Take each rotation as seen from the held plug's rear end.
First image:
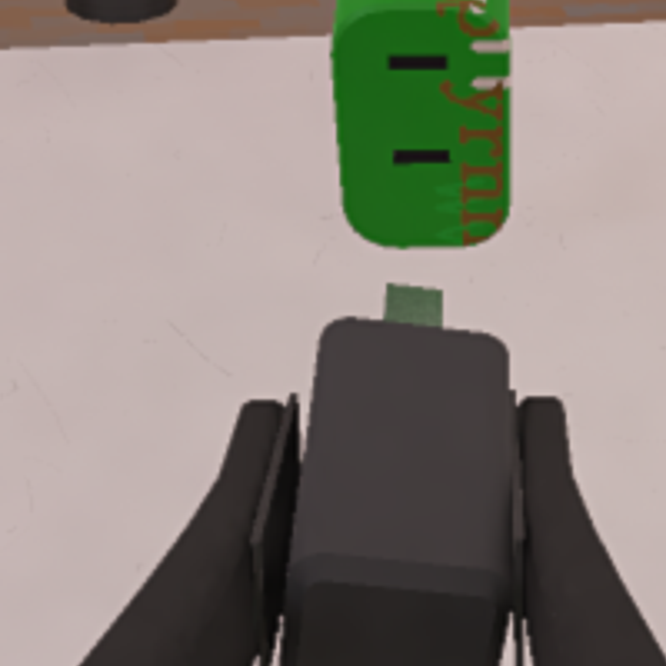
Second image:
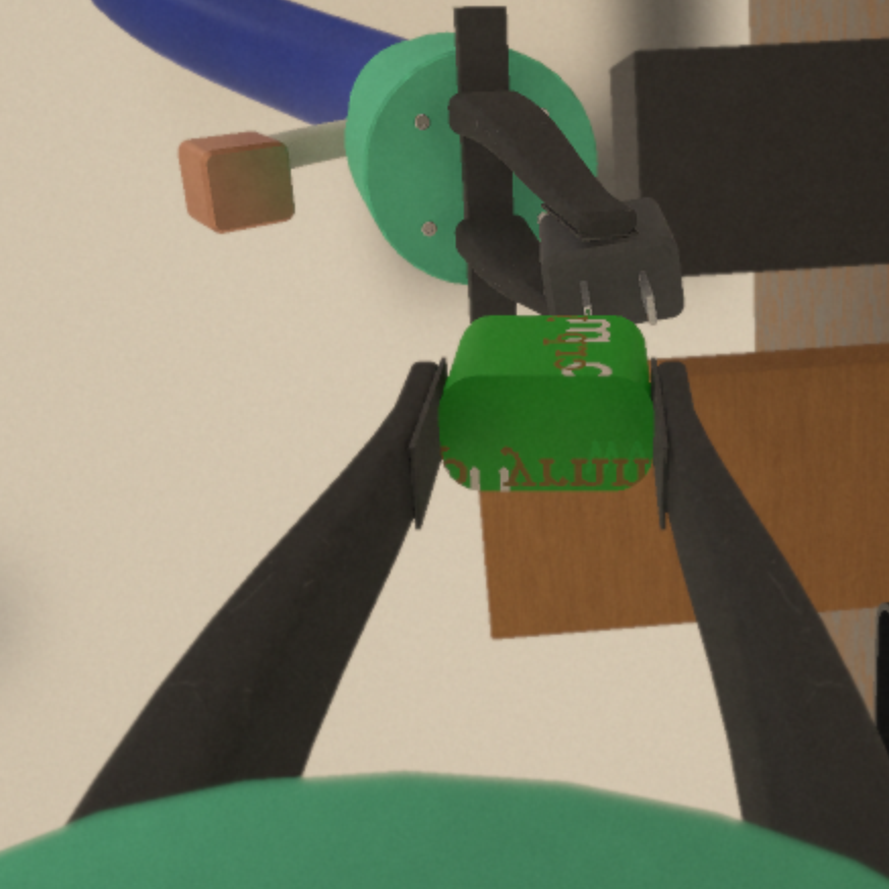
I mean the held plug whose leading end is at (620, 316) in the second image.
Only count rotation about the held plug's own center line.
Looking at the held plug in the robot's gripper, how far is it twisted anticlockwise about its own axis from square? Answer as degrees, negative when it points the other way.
-9

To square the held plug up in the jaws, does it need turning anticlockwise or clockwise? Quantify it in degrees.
anticlockwise, 9 deg

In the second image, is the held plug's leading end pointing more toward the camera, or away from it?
toward
